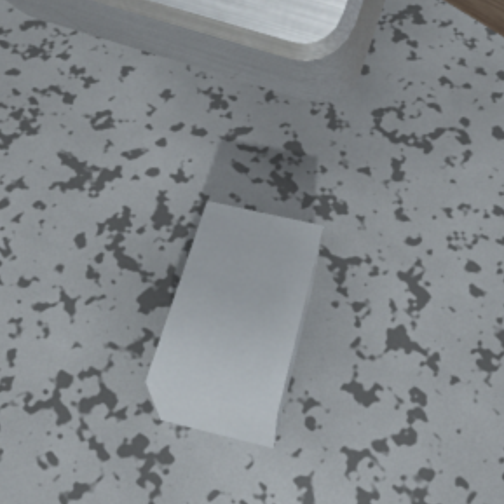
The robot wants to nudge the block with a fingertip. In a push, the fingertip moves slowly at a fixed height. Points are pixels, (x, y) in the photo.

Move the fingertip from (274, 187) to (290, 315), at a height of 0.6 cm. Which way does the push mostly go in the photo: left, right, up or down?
down

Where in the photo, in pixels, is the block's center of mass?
(240, 325)

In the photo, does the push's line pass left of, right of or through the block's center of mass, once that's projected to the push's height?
Right of it

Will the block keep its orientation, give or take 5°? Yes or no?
No
